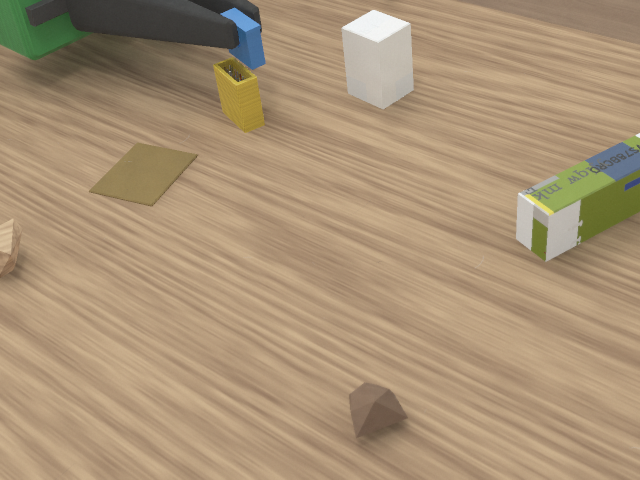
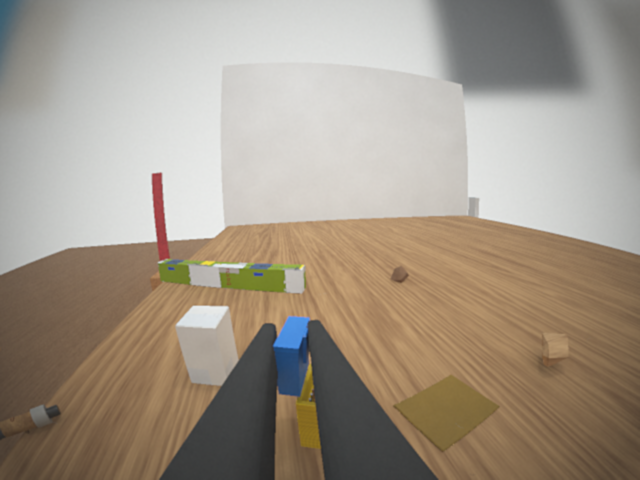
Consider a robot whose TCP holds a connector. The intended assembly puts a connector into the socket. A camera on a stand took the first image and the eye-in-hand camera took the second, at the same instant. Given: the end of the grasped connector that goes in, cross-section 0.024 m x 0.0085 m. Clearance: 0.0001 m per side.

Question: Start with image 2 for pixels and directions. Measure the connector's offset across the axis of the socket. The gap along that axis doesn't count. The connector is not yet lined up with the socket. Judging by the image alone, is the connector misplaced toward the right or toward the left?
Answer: Toward the left
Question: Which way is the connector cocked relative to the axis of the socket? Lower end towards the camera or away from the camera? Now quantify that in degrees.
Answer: towards, 2°
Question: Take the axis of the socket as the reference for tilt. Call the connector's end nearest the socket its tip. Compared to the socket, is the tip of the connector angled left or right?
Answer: Left.
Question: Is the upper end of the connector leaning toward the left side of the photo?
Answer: No
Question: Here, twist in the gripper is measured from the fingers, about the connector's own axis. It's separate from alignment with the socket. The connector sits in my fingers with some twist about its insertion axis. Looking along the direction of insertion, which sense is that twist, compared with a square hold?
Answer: Clockwise
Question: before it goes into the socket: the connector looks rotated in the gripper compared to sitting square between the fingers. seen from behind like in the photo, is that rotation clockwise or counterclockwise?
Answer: clockwise
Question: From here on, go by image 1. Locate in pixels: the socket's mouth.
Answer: (234,70)
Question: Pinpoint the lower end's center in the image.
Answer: (247,58)
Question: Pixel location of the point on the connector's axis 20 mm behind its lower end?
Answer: (241,25)
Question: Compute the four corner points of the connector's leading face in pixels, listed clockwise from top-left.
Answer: (229,52), (242,46), (265,64), (252,70)
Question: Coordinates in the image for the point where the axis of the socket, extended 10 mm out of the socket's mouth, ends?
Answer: (231,53)
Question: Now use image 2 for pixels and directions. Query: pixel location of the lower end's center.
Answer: (295,378)
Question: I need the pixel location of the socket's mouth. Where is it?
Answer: (317,382)
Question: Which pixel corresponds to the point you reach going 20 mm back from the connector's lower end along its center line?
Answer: (293,338)
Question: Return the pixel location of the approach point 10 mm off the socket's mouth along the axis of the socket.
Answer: (316,365)
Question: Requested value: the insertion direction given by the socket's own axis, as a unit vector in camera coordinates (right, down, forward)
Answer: [0.03, 0.98, 0.19]
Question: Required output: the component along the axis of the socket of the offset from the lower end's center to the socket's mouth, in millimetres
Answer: 2.9 mm
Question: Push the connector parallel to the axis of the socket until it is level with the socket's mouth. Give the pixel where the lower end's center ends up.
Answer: (295,383)
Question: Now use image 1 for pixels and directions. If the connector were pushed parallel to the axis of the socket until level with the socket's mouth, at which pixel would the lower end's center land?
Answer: (248,63)
